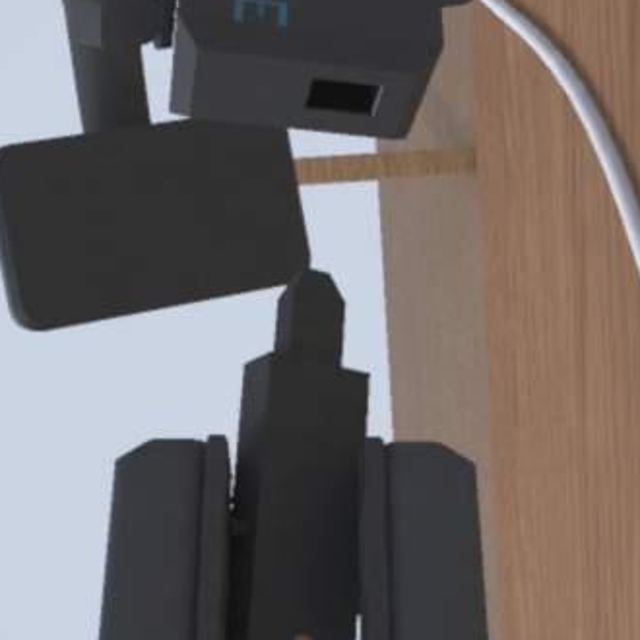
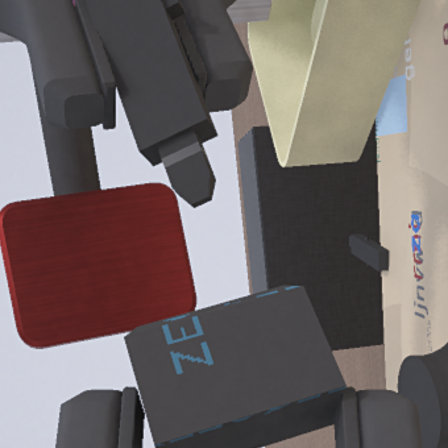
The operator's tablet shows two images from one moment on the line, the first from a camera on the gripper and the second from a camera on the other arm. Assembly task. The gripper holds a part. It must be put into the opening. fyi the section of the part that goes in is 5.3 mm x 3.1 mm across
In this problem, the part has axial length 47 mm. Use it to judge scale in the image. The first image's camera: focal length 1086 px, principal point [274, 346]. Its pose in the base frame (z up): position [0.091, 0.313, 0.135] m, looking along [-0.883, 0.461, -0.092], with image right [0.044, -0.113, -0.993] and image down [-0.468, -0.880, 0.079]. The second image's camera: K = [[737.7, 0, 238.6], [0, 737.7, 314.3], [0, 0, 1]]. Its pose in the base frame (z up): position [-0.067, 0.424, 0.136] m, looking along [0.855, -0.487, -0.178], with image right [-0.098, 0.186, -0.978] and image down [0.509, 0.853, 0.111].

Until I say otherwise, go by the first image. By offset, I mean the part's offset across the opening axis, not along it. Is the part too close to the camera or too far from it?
Too far
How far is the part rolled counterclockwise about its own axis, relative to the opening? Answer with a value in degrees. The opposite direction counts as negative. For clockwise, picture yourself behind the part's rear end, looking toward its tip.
-19.7
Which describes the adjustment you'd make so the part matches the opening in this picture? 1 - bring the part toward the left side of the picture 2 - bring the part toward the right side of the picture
2
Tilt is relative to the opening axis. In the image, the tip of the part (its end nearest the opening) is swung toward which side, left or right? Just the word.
right
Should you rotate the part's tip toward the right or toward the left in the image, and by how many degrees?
Toward the left, 3.8°
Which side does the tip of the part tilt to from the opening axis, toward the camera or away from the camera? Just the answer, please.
Toward
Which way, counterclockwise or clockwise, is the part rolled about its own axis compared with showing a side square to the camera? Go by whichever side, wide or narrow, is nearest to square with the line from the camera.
Clockwise
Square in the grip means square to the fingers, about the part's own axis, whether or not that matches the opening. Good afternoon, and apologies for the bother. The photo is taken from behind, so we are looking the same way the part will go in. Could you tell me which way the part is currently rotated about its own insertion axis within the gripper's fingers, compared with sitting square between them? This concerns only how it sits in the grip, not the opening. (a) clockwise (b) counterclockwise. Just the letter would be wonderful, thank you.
a
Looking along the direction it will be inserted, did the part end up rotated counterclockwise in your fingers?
No
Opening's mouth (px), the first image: [343, 97]
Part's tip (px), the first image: [313, 272]
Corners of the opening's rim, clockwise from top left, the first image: [313, 79], [381, 87], [371, 115], [305, 107]
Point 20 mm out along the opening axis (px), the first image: [345, 290]
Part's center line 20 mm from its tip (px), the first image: [298, 491]
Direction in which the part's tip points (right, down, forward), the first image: [0.08, -0.95, 0.30]
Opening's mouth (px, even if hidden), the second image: [239, 316]
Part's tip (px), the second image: [201, 202]
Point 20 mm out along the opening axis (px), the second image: [196, 201]
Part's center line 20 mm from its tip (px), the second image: [154, 76]
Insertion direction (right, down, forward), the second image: [0.31, 0.83, -0.46]
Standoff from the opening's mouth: 13 mm
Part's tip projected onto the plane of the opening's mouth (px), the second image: [231, 283]
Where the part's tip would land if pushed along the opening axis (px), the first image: [313, 158]
